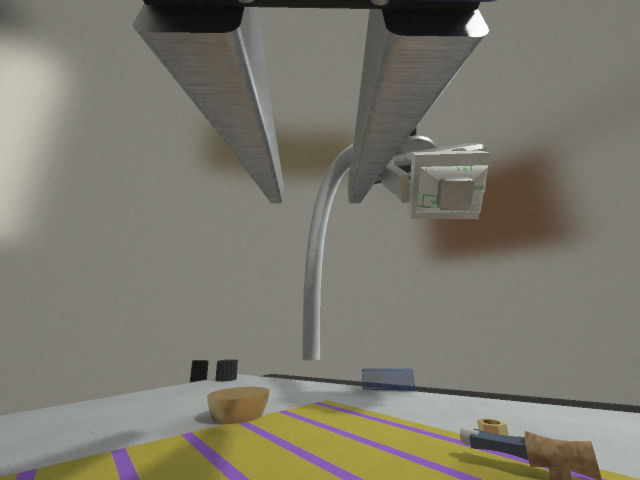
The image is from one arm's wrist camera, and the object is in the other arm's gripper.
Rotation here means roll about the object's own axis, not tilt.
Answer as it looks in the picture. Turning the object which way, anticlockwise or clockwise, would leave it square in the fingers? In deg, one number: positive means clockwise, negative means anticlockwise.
-7

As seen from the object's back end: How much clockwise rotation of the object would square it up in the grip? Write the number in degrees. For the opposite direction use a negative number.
+7

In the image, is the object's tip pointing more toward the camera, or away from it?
Toward

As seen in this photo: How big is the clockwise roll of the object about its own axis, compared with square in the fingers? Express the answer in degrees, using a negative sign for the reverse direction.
+7

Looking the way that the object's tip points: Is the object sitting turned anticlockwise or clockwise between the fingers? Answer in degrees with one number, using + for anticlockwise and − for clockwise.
+7
